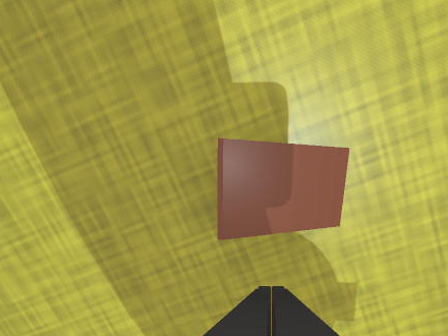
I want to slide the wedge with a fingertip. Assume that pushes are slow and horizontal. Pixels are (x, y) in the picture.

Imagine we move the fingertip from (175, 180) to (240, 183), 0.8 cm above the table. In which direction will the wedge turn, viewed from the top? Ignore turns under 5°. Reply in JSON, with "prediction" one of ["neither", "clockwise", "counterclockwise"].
{"prediction": "neither"}
